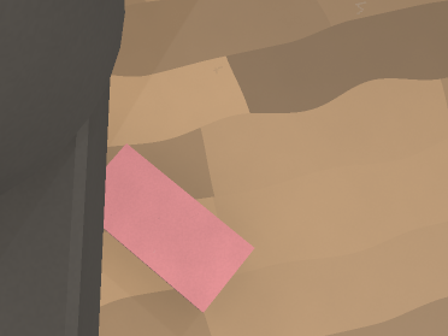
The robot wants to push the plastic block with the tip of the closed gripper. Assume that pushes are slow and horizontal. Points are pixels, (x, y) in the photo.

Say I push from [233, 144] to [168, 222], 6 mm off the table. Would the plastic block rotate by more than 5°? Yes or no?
No
